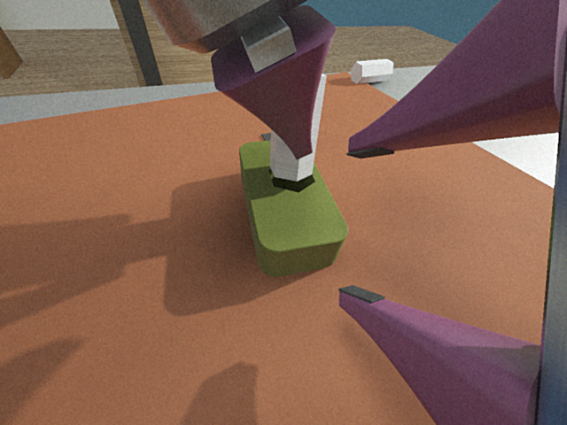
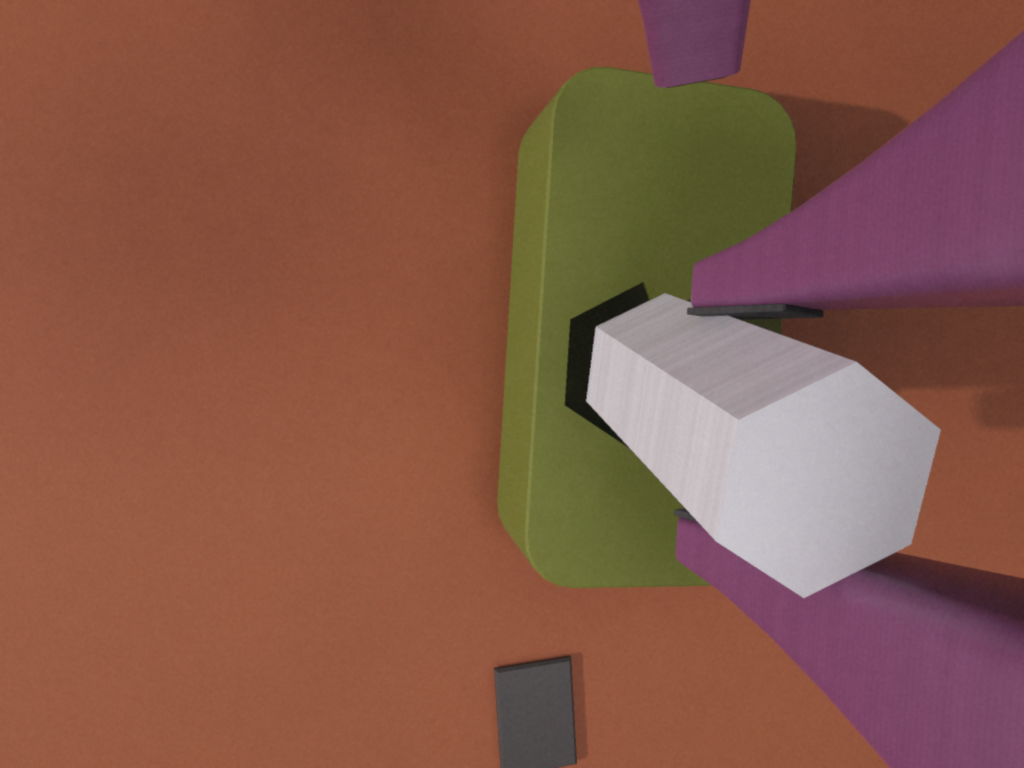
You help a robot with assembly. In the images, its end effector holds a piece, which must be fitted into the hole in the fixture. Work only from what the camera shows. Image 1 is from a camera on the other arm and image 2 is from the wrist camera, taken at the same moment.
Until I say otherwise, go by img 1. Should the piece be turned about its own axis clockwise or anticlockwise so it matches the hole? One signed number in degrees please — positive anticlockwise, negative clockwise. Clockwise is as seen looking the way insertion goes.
0.0
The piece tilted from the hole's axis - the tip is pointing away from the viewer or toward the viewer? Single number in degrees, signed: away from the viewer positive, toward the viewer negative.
-11.1
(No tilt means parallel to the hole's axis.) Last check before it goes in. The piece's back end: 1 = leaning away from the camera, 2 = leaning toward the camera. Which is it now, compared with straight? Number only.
1
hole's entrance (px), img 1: (291, 175)
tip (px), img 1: (290, 170)
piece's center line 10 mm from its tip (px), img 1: (292, 154)
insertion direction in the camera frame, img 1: [-0.07, 0.66, 0.75]
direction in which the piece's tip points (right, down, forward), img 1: [-0.06, 0.79, 0.61]
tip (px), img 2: (653, 368)
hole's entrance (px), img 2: (637, 366)
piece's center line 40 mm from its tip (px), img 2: (778, 451)
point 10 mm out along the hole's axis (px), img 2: (661, 369)
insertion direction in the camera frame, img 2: [-0.21, -0.07, 0.98]
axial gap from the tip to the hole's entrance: 4.4 mm
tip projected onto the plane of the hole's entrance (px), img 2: (643, 367)
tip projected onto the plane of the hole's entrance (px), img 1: (289, 176)
